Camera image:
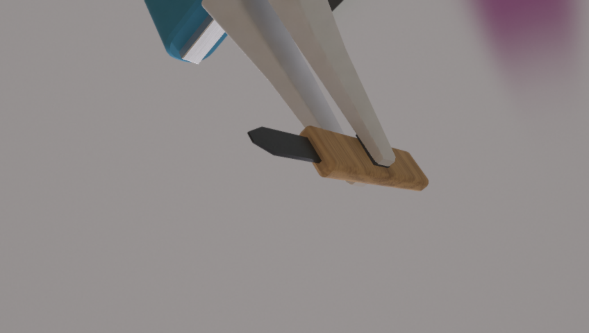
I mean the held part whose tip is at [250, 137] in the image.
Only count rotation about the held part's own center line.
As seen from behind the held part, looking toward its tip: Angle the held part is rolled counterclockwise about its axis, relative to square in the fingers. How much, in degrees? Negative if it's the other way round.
-2
